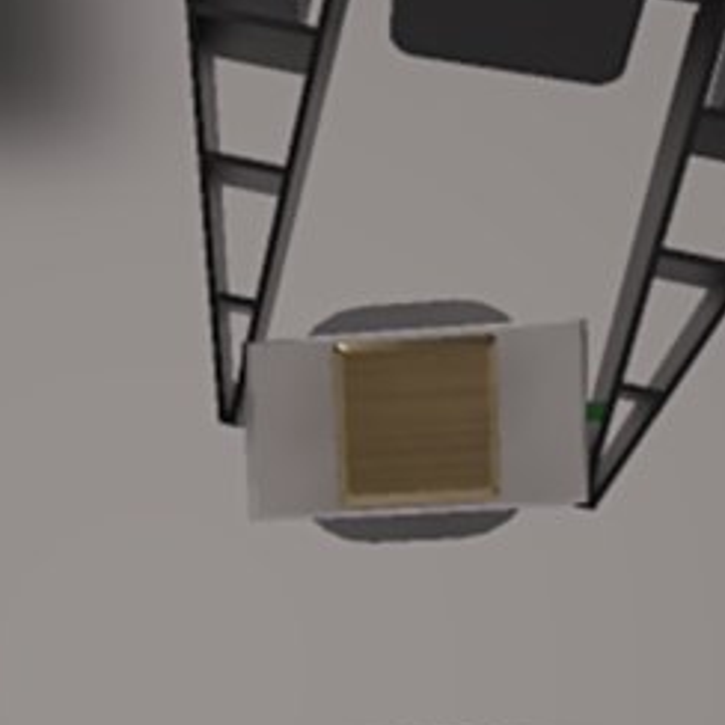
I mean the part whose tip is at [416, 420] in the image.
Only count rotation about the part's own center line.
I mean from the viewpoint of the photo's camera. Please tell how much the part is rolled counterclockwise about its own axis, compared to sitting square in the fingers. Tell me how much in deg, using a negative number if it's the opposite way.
16
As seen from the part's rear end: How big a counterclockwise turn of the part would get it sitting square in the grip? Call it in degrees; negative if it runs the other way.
16
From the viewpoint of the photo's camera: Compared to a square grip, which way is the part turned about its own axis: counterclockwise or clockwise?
Counterclockwise
